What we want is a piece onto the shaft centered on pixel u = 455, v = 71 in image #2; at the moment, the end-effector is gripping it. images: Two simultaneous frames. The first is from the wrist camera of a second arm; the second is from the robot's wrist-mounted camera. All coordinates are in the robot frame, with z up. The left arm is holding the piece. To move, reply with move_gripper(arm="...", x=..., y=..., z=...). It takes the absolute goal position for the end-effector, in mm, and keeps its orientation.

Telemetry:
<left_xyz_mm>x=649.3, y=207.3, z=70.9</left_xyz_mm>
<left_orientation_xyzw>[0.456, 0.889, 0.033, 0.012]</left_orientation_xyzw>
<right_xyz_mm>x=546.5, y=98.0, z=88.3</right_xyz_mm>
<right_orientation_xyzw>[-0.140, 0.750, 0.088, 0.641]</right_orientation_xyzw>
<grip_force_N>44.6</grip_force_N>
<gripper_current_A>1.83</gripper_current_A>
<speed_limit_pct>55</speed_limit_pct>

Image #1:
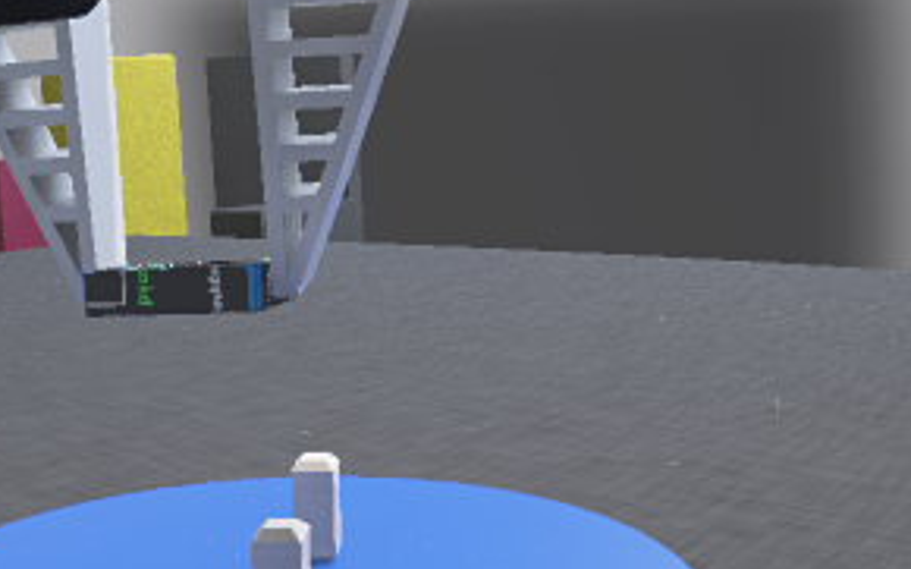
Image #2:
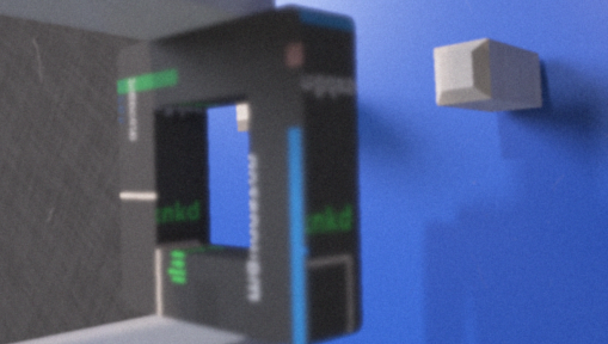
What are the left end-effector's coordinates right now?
x=649.3, y=207.3, z=70.9
